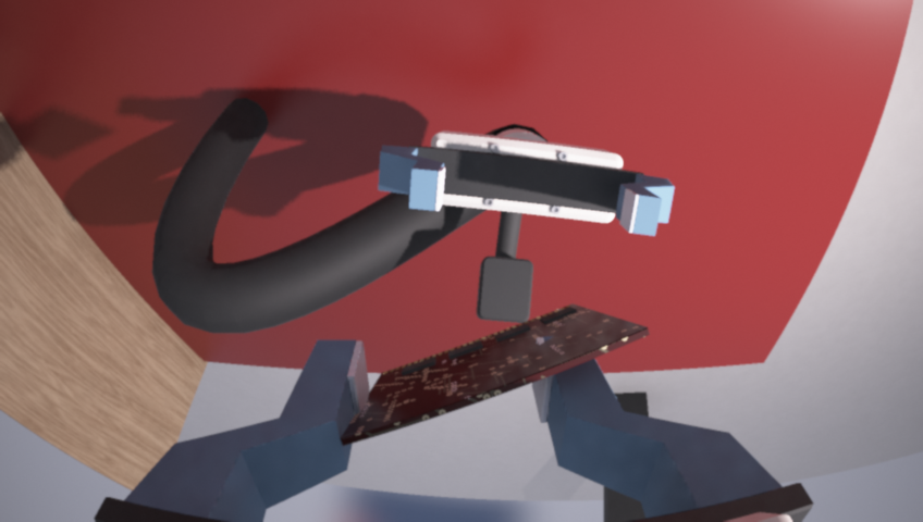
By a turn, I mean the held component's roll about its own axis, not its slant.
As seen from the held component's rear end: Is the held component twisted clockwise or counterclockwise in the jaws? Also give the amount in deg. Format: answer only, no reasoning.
counterclockwise, 19°

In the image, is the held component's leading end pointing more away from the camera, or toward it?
away

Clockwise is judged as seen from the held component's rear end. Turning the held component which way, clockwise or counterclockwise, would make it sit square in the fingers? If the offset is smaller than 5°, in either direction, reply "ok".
clockwise

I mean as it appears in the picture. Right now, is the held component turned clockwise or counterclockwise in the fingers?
counterclockwise
